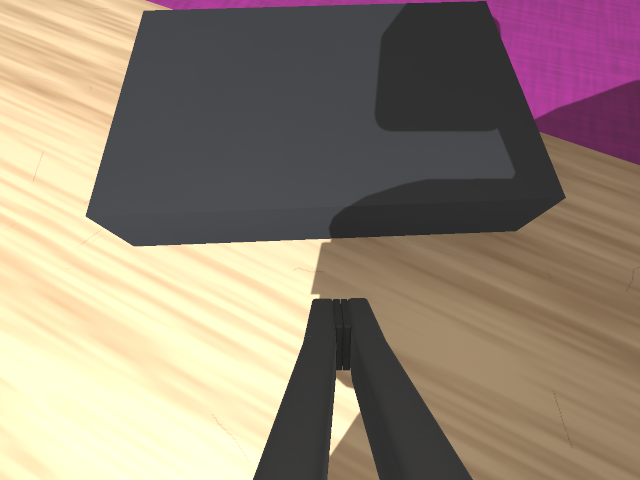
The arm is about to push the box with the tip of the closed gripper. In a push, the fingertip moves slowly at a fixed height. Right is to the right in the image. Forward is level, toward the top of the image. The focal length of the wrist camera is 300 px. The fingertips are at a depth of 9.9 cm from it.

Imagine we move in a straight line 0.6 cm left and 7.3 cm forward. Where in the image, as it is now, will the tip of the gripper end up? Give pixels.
[320, 142]

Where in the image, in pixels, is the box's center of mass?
[321, 115]

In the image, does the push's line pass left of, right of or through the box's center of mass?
Through it

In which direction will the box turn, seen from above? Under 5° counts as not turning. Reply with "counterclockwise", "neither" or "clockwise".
neither
